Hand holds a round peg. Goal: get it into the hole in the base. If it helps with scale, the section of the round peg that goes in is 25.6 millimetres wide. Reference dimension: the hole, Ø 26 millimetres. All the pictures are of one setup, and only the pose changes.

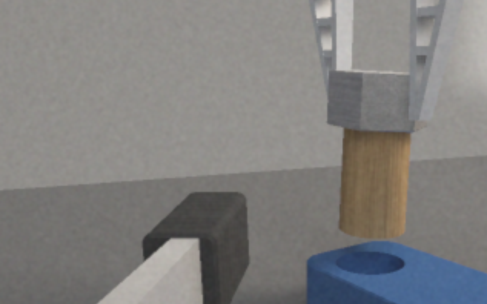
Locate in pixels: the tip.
(371, 228)
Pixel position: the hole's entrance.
(370, 262)
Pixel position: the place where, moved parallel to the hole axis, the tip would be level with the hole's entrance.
(371, 253)

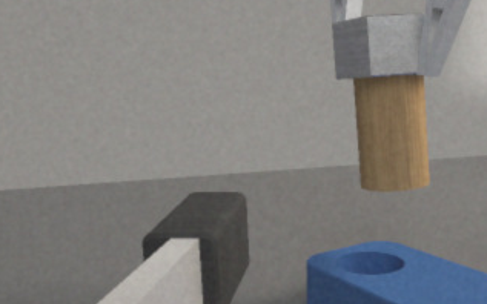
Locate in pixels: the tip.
(395, 184)
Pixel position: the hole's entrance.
(370, 262)
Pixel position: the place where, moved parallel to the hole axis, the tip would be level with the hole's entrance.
(393, 259)

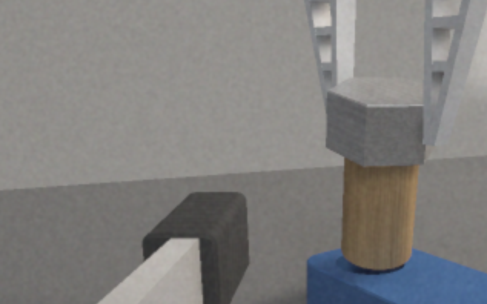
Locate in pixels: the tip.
(376, 249)
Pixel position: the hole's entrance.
(370, 262)
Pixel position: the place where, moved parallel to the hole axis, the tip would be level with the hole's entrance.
(375, 265)

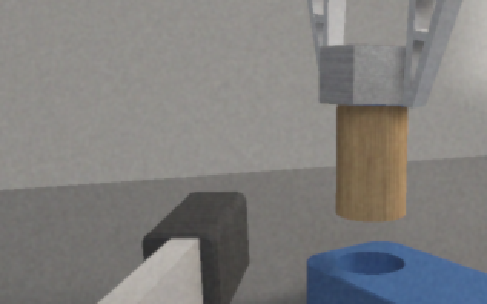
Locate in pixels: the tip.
(370, 212)
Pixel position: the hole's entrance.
(370, 262)
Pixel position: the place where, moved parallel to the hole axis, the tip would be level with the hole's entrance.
(369, 262)

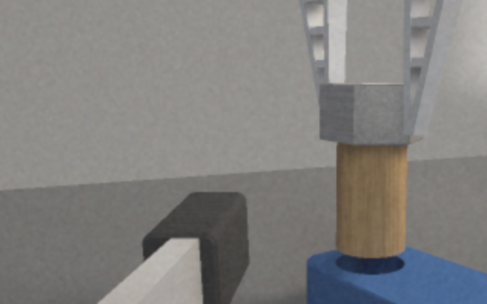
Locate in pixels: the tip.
(370, 246)
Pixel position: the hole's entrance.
(370, 262)
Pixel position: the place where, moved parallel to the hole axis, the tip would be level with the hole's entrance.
(370, 262)

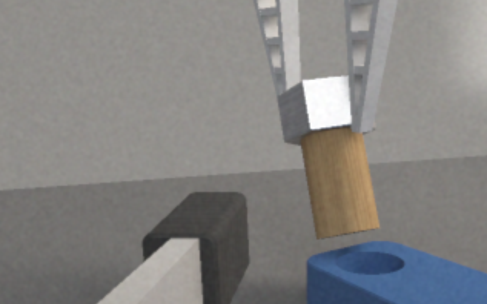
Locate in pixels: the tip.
(348, 233)
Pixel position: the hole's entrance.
(370, 262)
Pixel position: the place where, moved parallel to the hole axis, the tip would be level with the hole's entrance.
(348, 249)

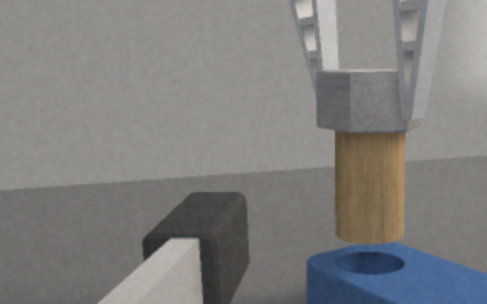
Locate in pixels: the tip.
(369, 233)
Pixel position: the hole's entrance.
(370, 262)
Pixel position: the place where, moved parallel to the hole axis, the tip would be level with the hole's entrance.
(369, 260)

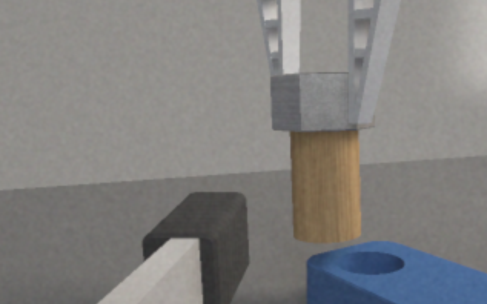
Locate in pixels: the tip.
(327, 234)
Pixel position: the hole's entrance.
(370, 262)
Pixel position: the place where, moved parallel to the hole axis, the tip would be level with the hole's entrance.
(327, 257)
